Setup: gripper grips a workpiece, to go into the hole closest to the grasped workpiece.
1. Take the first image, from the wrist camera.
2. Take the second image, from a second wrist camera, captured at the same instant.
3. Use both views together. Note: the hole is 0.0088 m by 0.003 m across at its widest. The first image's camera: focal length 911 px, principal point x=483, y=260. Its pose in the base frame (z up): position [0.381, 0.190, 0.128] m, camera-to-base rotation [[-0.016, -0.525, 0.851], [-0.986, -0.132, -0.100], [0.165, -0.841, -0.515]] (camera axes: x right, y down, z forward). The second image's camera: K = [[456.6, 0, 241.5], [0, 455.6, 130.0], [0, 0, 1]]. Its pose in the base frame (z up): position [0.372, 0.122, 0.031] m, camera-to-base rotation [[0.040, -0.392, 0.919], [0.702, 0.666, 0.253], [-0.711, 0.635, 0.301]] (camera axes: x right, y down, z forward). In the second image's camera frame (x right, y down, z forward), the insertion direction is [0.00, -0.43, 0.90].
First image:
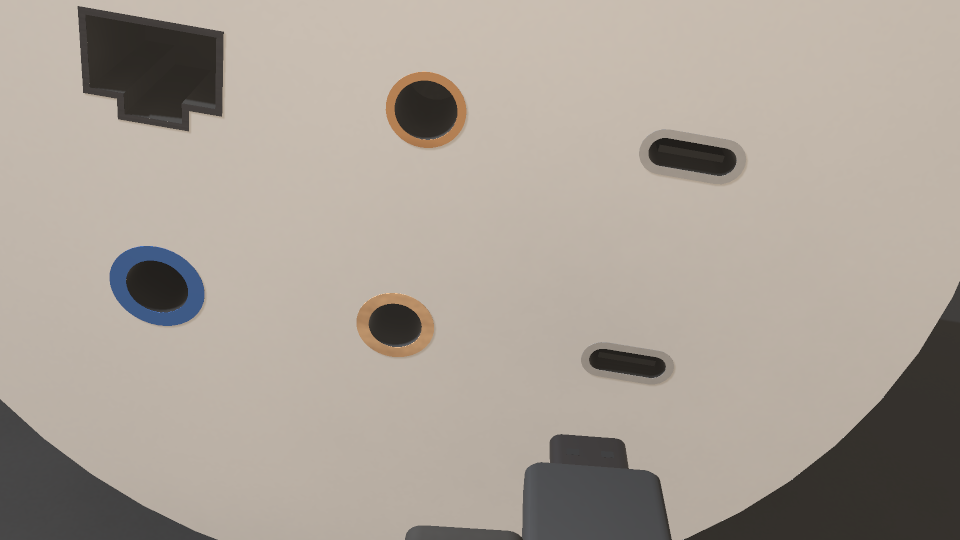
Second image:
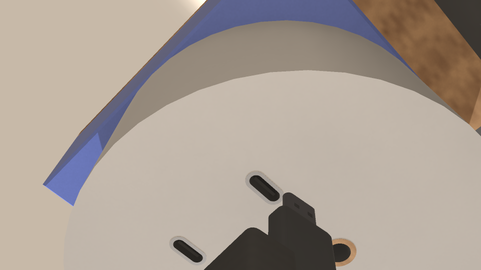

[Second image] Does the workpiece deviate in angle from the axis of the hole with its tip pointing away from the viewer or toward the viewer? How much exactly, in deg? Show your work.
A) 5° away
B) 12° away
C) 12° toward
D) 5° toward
Tip at x=298, y=203
10 mm back along its center line: x=300, y=237
If it were straight, that would be at x=304, y=232
The difference has a component of 3.8 px away from the viewer
At about 4.11 px/mm, that's 3.8 / 4.11 = 0.9 mm
Its rear end leans asin(0.9 / 10) = 5° that way, so its tip points toward the viewer
Answer: D
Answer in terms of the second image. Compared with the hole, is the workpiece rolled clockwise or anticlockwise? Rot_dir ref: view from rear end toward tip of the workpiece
Anticlockwise
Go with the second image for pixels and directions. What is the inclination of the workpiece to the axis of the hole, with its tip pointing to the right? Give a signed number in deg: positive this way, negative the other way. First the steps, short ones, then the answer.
Tip at x=298, y=203
10 mm back along its center line: x=300, y=237
If it were straight, that would be at x=304, y=232
The difference has a component of 4.2 px to the left
At about 5.18 px/mm, that's 4.2 / 5.18 = 0.8 mm
Its rear end leans asin(0.8 / 10) = 5° that way, so its tip points to the right
Answer: +5
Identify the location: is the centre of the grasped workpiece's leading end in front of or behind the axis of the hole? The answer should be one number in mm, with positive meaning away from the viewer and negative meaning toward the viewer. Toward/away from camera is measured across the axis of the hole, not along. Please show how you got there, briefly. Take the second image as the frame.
The second image: tip at x=298, y=203, hole at x=264, y=188
The first image: tip at x=587, y=444, hole at x=627, y=363
Let g be the gap along the axis, d the offset away from the second image's camera, and s the offset to the right in the second image
s ≈ 6.9 mm
In the second image it looks 3.7 mm out along the axis: 0.54 g + 0.84 d - 0.05 s = 3.7
In the first image it looks 8.2 mm out along the axis: 0.61 g - 0.66 d + 0.44 s = 8.2
Solving: g = 8.1 mm, d = -0.4 mm
Answer: -0.4
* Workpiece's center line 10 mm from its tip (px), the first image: x=592, y=503
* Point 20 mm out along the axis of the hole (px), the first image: x=646, y=492
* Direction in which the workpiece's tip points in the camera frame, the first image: [0.05, -0.41, 0.91]
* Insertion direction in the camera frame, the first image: [0.05, -0.52, 0.86]
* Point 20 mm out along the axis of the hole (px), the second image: x=269, y=245
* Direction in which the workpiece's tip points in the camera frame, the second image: [0.06, -0.52, 0.85]
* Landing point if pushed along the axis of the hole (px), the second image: x=294, y=183
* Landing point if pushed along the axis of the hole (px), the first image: x=583, y=397
